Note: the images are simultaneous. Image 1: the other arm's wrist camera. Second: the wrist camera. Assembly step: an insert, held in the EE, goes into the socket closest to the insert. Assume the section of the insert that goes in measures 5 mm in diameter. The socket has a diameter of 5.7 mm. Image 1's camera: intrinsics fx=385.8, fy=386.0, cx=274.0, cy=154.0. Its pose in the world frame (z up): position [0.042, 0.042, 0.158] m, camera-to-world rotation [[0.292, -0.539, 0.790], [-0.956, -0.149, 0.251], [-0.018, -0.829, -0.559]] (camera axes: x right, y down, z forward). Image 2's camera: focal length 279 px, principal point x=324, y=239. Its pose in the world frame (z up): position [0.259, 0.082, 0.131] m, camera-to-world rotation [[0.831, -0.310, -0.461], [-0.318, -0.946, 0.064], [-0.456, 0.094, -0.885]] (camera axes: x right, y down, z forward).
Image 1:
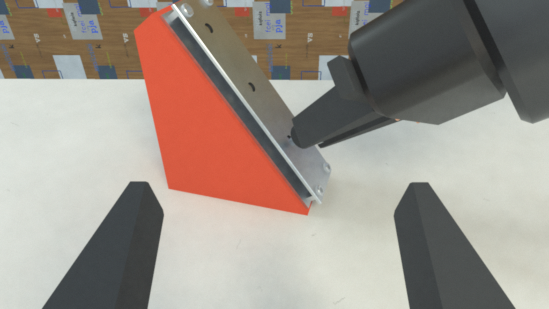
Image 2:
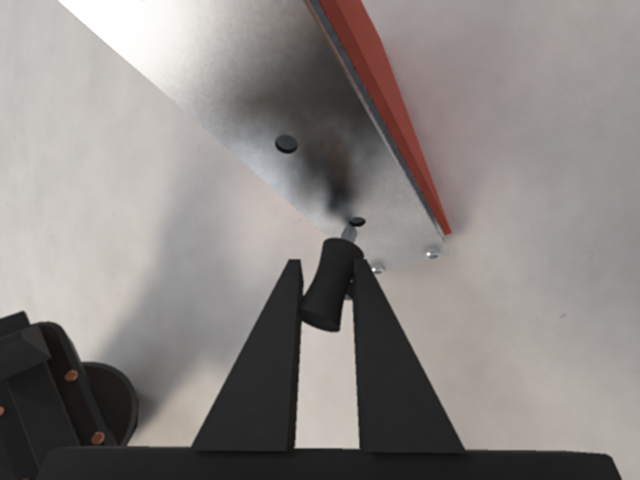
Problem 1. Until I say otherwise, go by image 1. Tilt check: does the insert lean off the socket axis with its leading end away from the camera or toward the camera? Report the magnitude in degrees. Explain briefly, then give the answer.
Leading end at x=291, y=142
10 mm back along its center line: x=301, y=136
If it were straight, that would be at x=305, y=135
The difference has a component of 2.7 px toward the camera
At about 0.82 px/mm, that's 2.7 / 0.82 = 3.3 mm
Its tail end leans asin(3.3 / 10) = 19° that way, so its leading end points away from the camera
So: Away, 19°

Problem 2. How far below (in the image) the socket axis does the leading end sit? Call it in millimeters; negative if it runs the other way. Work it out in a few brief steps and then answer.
Leading end at x=291, y=142, socket at x=290, y=139
Gap along the axis ≈ 1.5 mm
Pushed straight in, it lands at x=289, y=143
Its miss has a component of 2.9 px down in the image
Scale that way ≈ 1.74 px/mm
Offset = 2.9 / 1.74 = 1.7 mm
So: 1.7

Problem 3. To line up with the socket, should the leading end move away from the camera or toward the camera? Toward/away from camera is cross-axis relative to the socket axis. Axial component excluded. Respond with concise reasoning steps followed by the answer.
Image 1: leading end at x=291, y=142, socket at x=290, y=139
Image 2: leading end at x=351, y=229, socket at x=357, y=222
Let g be the gap along the axis, d the offset away from image 1's camera, and s the offset downward in image 1
s ≈ 1.7 mm
In image 1 it looks 0.2 mm out along the axis: 0.87 g + 0.48 d = 0.2
In image 2 it looks -2.2 mm across the axis (right is positive): 1.0 d + 0.09 s = -2.2
Solving: g = 1.5 mm, d = -2.4 mm
So: Away
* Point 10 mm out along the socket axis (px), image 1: x=304, y=132
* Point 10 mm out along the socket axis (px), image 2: x=359, y=246
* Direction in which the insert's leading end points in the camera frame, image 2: [0.34, -0.78, 0.52]
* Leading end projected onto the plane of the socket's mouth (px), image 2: x=351, y=226
